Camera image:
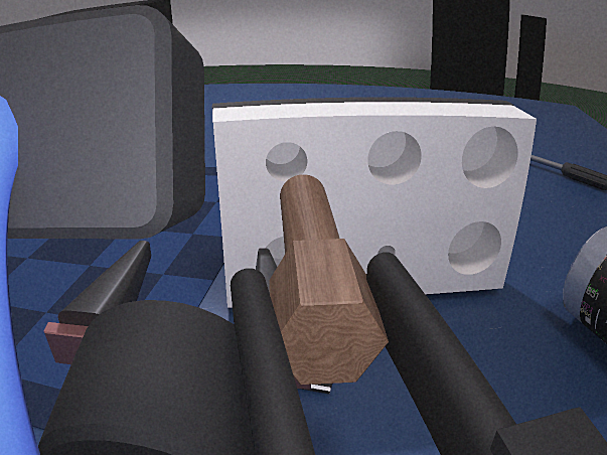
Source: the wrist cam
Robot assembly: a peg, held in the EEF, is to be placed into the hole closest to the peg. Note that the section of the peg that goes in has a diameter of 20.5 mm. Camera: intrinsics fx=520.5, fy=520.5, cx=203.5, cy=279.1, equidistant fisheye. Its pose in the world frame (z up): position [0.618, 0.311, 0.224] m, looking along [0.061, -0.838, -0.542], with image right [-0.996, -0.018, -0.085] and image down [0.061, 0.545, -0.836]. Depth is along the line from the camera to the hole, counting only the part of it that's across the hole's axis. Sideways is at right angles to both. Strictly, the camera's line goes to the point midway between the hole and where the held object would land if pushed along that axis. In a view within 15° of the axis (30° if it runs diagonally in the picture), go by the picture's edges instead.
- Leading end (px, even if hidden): (302, 195)
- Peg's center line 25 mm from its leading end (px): (307, 218)
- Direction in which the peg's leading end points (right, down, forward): [0.10, -0.52, 0.85]
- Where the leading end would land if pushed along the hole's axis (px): (293, 170)
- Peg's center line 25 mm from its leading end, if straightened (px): (311, 220)
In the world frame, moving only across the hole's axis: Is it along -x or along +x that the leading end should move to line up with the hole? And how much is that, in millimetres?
3.3 mm +x
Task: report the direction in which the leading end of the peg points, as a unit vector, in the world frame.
[-0.07, -1.00, -0.04]
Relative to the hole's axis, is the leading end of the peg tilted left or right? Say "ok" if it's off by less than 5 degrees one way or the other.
ok
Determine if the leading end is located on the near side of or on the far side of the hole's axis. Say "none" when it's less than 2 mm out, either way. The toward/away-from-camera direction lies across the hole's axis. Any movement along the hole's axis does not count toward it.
Far side
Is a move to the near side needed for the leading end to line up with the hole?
Yes
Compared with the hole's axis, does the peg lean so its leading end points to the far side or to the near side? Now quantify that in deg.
3 degrees to the far side
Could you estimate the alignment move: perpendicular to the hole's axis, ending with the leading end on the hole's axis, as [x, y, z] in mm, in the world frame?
[3.3, 0.0, 4.5]
